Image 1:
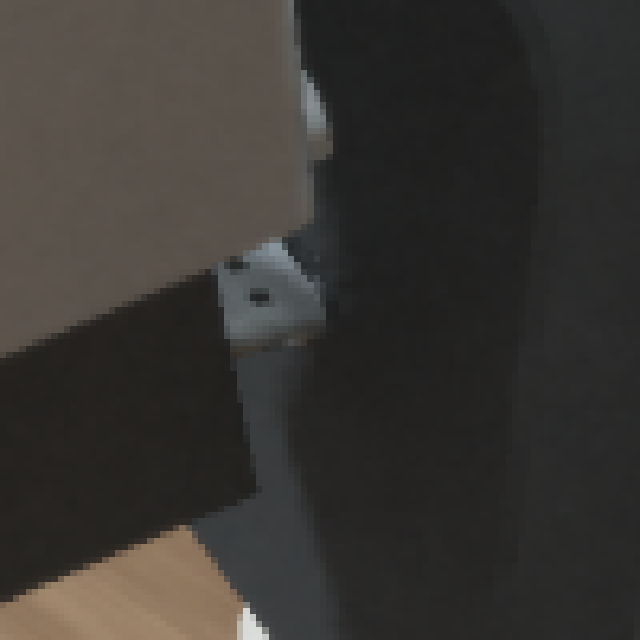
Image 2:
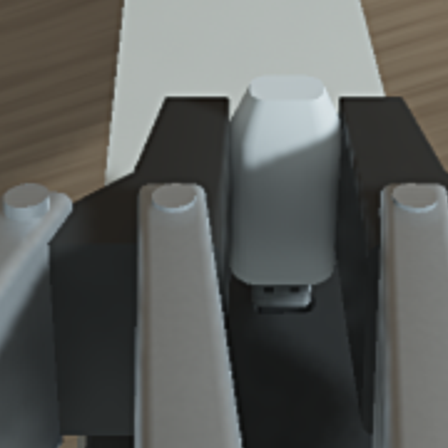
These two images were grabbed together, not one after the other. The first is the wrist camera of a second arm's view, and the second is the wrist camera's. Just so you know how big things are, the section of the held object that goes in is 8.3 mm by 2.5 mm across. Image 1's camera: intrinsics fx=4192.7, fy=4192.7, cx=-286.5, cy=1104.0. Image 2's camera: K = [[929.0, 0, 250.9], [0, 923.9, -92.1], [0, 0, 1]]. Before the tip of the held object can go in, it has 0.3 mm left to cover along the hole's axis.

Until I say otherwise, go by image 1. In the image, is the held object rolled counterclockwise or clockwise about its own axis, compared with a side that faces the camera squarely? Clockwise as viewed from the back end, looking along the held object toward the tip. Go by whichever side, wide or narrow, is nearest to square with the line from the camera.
Clockwise

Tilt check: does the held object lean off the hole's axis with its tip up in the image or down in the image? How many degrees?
Up, 5°

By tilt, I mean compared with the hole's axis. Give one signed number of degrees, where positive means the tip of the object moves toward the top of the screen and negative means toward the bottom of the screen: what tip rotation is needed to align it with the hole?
-5

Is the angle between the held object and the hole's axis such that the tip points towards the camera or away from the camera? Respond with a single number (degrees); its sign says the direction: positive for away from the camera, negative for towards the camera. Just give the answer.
-4

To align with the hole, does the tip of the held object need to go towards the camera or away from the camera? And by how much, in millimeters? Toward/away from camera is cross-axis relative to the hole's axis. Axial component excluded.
Away, 0.2 mm

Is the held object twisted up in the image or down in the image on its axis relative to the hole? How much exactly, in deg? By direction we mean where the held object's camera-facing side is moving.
Down, 3°
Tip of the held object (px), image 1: (303, 285)
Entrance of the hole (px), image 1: (305, 274)
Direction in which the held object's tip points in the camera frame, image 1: [0.95, -0.27, 0.13]
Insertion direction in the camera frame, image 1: [0.96, -0.20, 0.21]
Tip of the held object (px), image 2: (281, 300)
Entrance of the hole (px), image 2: (284, 303)
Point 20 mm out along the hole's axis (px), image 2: (287, 206)
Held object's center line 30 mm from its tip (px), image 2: (285, 131)
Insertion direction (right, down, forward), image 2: [0.00, 0.86, 0.51]
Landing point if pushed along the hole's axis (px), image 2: (280, 301)
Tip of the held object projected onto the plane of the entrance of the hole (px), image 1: (308, 284)
